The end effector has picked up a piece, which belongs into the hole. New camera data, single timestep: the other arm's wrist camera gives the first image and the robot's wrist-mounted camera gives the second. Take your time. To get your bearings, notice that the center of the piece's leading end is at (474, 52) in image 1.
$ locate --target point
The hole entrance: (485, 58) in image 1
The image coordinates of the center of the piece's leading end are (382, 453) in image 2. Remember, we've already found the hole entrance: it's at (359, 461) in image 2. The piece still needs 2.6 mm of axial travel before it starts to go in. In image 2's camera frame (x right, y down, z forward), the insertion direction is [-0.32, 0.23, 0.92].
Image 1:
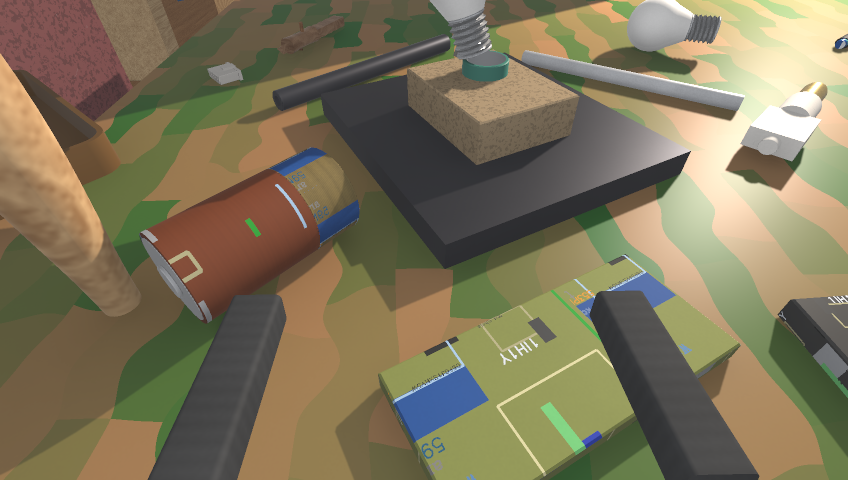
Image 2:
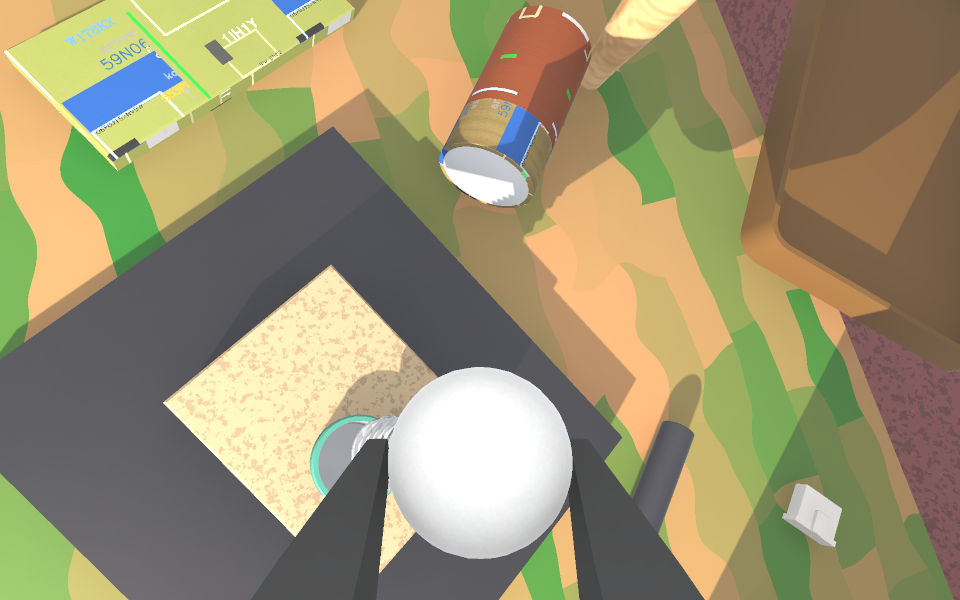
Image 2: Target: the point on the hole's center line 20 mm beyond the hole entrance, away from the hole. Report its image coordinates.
(372, 463)
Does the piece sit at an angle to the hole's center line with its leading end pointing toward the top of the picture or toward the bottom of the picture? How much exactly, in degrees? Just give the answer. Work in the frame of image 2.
up, 1 degree
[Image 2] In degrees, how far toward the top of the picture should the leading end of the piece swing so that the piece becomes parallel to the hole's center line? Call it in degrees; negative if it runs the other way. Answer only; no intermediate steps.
-1
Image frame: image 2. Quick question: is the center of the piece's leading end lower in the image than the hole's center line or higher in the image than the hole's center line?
higher
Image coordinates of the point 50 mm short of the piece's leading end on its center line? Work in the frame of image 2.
(526, 461)
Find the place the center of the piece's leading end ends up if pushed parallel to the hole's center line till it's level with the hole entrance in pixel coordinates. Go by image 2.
(380, 452)
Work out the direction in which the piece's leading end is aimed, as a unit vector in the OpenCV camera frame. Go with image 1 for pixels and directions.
[0.32, 0.77, 0.55]
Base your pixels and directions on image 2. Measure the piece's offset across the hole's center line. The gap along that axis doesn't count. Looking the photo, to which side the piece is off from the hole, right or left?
Right
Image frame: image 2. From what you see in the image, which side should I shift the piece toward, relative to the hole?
The left
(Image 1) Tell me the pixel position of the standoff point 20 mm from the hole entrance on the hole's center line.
(489, 10)
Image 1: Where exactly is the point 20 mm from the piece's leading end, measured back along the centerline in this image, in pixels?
(463, 5)
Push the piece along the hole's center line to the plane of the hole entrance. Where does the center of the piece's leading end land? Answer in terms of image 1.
(474, 58)
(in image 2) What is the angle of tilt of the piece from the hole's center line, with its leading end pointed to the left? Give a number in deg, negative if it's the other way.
19
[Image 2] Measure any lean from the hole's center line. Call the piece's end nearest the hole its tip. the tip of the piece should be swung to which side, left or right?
right
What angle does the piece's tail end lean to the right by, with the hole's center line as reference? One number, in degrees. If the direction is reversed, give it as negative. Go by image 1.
-18
